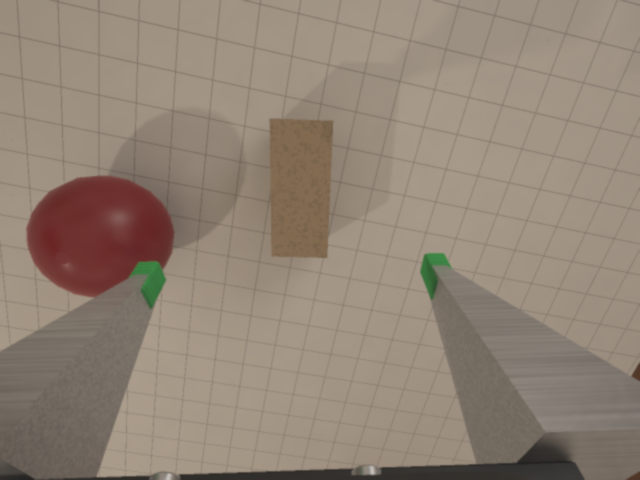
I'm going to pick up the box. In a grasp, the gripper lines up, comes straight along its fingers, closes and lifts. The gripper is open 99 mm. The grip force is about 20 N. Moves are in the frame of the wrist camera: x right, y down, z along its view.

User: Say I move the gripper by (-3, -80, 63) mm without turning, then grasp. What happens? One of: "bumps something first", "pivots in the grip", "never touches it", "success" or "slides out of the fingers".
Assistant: success

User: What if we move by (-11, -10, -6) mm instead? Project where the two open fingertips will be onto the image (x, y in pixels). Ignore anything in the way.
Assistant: (124, 246) and (395, 238)

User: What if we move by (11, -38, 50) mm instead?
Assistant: (228, 190) and (411, 185)
